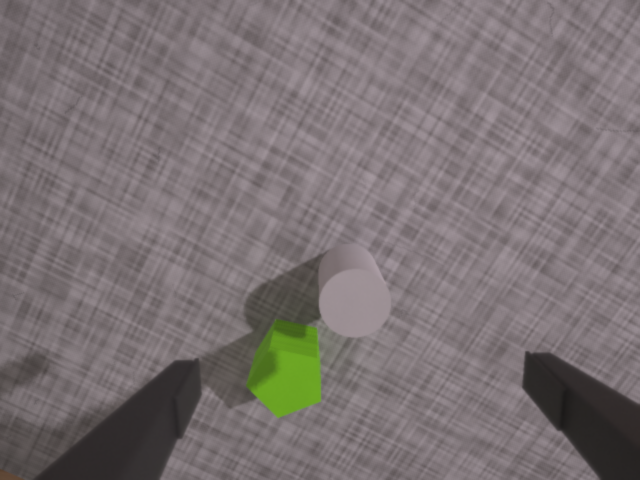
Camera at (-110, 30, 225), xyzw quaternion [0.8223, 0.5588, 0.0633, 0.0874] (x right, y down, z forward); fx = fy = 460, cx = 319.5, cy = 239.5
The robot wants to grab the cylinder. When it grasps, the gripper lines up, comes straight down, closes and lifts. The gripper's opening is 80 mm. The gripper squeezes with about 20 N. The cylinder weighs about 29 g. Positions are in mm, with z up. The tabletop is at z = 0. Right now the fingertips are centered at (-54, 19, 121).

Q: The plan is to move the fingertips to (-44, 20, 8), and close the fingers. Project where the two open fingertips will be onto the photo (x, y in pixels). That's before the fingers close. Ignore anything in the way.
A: (266, 277) and (429, 273)

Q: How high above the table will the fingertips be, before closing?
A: 8 mm

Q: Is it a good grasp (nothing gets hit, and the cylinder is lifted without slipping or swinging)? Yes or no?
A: Yes

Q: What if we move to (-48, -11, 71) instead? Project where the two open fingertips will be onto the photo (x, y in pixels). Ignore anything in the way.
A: (163, 348) and (385, 343)

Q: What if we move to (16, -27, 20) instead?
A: (225, 423) and (385, 420)

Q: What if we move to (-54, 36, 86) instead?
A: (275, 303) and (526, 298)

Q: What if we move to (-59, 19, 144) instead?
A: (161, 412) and (566, 403)

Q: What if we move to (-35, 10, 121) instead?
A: (196, 450) and (507, 443)

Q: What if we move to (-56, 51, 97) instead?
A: (316, 290) and (590, 284)
